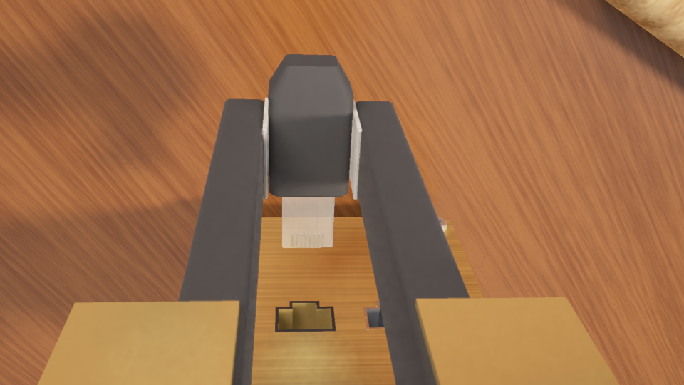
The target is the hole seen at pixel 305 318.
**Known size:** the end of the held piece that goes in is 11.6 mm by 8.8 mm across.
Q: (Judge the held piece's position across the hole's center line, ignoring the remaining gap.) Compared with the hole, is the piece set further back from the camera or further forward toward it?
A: Further back
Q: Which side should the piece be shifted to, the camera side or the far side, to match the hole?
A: The camera side, 10.6 mm.
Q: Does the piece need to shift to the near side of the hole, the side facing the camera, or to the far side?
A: near
